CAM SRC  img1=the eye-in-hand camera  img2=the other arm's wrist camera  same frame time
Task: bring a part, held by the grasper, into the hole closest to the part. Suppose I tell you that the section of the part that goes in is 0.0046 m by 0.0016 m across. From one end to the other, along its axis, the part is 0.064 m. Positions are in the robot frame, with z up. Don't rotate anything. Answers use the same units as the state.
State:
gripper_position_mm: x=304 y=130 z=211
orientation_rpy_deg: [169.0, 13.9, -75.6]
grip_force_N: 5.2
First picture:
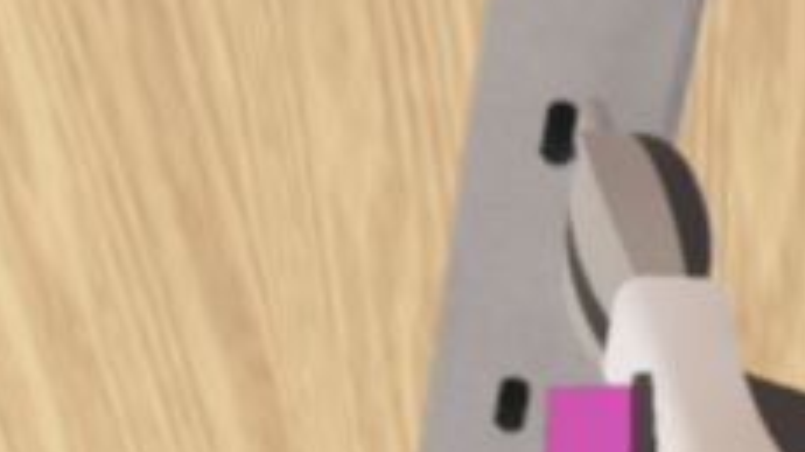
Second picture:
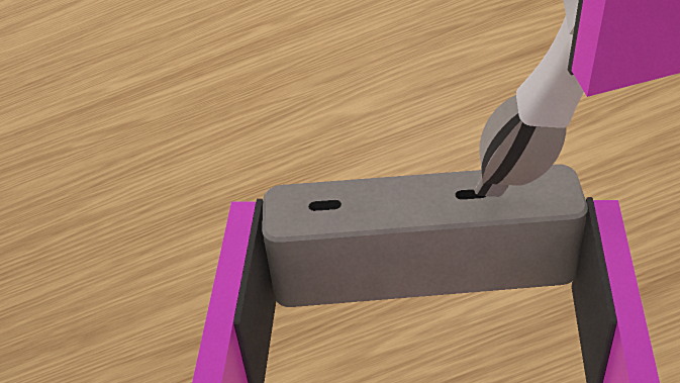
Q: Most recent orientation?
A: [169.0, 13.9, -75.6]
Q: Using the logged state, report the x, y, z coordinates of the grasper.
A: x=304 y=130 z=211
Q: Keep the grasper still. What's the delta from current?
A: x=0 y=0 z=0
